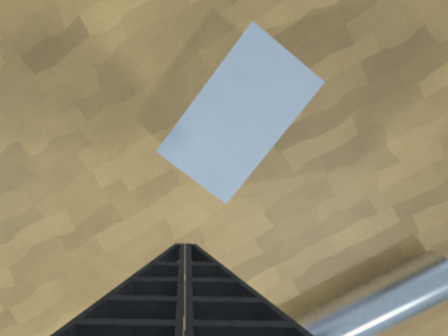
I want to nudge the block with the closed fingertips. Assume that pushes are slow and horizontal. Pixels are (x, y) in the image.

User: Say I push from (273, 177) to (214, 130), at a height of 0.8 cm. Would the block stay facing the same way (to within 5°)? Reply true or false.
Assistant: false
